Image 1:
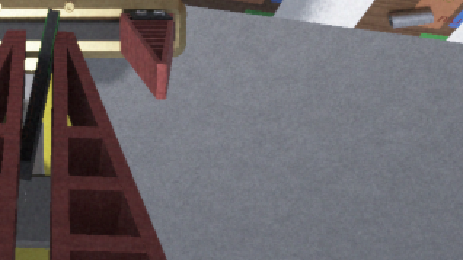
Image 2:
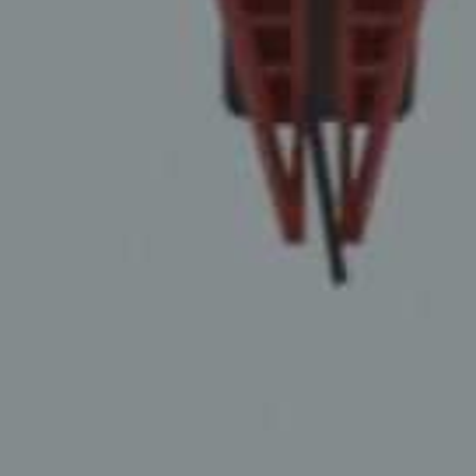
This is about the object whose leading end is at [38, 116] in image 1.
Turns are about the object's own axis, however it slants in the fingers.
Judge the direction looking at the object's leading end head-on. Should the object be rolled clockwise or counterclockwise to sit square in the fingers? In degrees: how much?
Clockwise, 9°

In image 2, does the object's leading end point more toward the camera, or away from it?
Toward

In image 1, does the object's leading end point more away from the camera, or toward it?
Away
